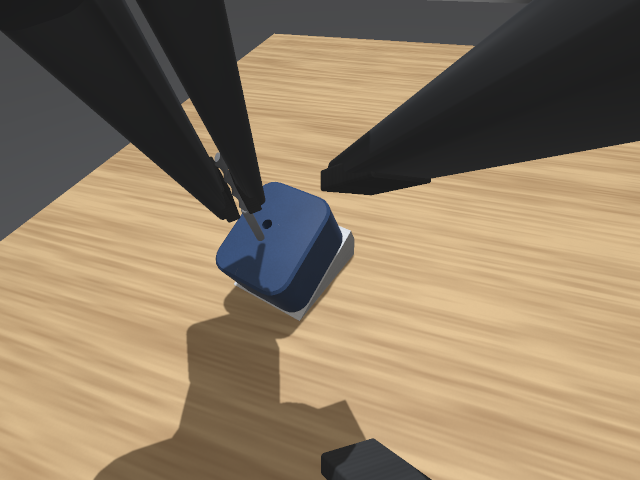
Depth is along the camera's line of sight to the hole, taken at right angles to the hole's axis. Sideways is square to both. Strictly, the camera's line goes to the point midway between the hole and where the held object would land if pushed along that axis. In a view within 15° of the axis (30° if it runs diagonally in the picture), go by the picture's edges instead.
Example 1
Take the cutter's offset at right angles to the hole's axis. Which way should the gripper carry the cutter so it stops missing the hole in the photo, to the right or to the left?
It should carry it to the right.
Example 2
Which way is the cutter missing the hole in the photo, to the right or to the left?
It's missing it to the left.
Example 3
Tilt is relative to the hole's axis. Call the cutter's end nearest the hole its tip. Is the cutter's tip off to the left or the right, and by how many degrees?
The left, 7°
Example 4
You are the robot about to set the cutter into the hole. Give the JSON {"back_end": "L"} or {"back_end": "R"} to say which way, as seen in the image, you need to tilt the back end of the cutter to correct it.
{"back_end": "L"}
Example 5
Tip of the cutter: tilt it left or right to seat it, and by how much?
Right by 7°
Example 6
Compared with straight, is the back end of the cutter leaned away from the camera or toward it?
Toward the camera
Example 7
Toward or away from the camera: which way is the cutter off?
Toward the camera
